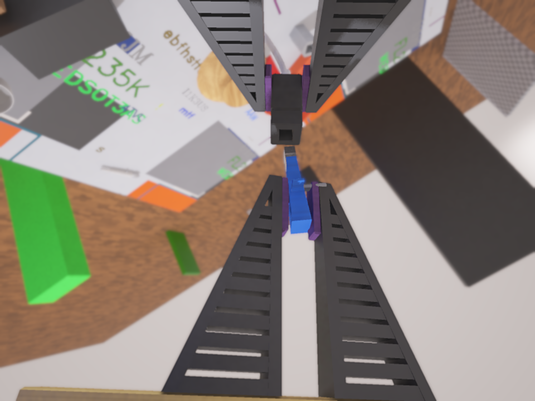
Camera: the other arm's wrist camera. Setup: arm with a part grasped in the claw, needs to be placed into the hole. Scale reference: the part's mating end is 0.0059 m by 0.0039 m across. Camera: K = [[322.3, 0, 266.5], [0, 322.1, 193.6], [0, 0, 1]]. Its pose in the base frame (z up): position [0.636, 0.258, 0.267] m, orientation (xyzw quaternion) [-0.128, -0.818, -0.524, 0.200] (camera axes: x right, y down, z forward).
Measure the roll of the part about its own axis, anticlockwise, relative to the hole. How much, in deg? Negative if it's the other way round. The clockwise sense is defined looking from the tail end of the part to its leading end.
0
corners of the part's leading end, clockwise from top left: (283, 146), (294, 145), (294, 154), (283, 155)

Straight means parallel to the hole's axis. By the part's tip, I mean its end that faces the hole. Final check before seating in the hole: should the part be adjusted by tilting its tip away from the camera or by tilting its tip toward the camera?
It should be adjusted by tilting its tip 3° toward the camera.

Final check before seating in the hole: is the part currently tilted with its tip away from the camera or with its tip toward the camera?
It is tilted with its tip 3° away from the camera.

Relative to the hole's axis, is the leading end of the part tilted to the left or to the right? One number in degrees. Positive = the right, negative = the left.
-7
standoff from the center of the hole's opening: 3 mm

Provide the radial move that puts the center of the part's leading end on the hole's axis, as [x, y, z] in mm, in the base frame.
[1.3, -4.8, -0.7]
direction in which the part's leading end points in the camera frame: [-0.09, -0.88, 0.47]

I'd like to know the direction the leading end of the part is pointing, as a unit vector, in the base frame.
[-0.38, 0.06, -0.92]
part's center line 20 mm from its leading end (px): (296, 199)
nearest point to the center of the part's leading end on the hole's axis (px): (285, 143)
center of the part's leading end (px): (289, 150)

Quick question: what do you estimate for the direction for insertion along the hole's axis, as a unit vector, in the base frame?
[-0.49, 0.00, -0.87]
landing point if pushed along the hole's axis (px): (289, 143)

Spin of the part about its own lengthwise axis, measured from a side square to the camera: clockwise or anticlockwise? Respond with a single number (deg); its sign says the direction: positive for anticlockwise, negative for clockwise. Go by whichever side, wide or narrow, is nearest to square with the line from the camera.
-7

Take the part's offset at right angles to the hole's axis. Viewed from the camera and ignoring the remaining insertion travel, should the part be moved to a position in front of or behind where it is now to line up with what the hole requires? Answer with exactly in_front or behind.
in_front

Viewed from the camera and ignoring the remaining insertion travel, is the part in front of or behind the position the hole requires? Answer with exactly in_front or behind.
behind

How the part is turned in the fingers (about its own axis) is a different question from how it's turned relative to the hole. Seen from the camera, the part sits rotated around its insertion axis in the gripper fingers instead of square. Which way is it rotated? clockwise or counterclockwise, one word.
counterclockwise

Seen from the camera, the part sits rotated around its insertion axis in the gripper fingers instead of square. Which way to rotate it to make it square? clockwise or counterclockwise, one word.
clockwise
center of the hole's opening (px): (285, 135)
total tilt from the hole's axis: 8 degrees
